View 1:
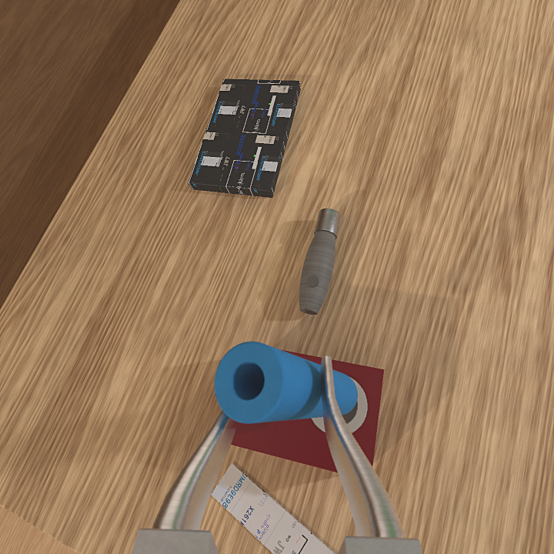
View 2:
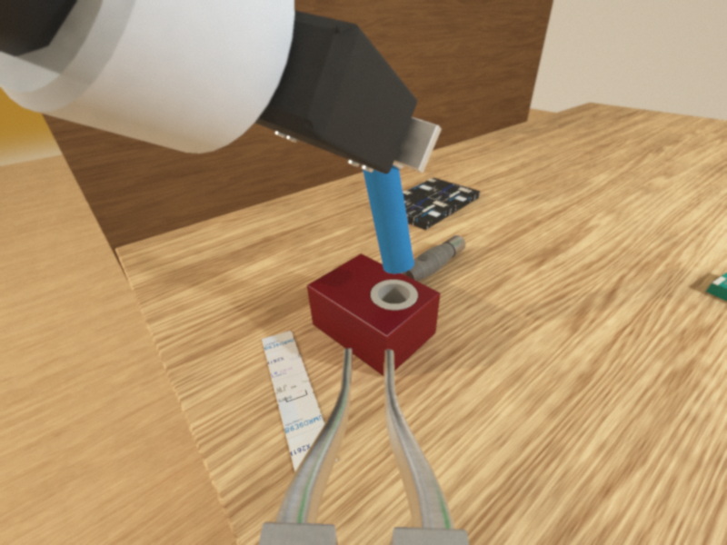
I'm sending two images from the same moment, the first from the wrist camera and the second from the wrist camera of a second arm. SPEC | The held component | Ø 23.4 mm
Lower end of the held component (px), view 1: (336, 393)
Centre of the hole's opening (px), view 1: (337, 403)
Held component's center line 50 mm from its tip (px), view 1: (311, 389)
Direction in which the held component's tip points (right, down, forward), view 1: [0.37, 0.31, 0.87]
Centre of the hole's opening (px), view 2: (393, 293)
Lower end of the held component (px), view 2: (398, 265)
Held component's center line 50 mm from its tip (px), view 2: (387, 202)
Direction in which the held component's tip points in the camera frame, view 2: [0.21, 0.85, 0.48]
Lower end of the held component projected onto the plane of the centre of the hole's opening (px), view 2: (397, 290)
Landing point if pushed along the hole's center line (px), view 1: (337, 395)

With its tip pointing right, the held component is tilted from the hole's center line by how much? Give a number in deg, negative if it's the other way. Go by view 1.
12

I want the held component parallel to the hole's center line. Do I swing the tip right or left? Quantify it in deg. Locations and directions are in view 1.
Left, 12 degrees

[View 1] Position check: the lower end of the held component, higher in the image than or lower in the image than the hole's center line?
Higher

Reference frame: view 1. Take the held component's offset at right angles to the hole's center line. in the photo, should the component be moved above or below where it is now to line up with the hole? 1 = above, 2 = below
2

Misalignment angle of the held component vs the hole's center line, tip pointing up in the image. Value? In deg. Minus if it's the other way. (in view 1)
0

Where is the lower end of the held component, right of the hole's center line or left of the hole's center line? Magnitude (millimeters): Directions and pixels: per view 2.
Right, 3 mm

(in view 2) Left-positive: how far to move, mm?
3 mm
